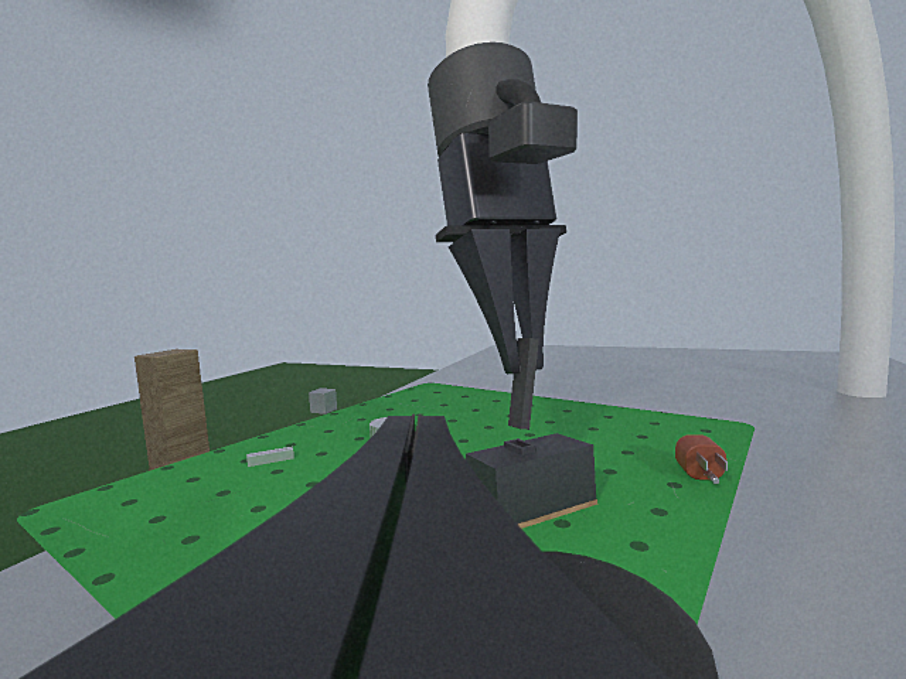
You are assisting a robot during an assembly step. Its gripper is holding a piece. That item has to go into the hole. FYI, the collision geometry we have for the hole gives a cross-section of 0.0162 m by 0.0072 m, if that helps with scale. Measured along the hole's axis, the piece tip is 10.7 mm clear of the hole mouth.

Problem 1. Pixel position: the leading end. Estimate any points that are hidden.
[518, 427]

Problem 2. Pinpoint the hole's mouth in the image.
[519, 443]

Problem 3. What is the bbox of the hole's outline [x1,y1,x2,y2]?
[508, 439, 531, 447]

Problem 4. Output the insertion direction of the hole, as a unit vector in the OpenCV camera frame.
[0.07, 0.99, 0.07]

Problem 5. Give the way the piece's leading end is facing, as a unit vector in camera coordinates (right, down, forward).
[-0.11, 0.99, -0.06]

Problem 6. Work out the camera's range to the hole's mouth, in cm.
32.9 cm

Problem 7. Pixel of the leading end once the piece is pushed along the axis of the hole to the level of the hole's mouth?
[519, 443]

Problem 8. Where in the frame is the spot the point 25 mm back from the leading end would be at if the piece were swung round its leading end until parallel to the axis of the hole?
[516, 390]

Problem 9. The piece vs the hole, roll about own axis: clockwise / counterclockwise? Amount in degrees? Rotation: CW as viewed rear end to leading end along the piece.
Hard to tell from this view: probably between 17.0° clockwise and 12.0° counterclockwise. I'd look again from closer, or from another side.

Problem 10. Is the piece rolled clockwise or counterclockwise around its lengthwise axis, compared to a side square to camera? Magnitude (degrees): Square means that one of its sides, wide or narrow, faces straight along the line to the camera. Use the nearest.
Unclear from this view: somewhere between 26.0° counterclockwise and 54.0° counterclockwise. I'd look again from closer, or from another side.

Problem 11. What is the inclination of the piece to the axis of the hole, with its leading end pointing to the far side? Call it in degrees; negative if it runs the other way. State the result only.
-9.1

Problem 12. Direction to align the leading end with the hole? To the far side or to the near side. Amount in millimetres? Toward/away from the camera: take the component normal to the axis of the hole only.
Unclear from this view: probably between 8.0 mm to the near side and 6.0 mm to the far side. A closer look or another angle would help.

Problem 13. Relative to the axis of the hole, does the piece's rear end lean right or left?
Right

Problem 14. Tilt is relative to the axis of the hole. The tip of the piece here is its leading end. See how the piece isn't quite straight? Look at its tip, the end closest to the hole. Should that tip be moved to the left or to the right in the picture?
Right

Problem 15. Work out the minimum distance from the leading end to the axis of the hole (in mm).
0.2 mm
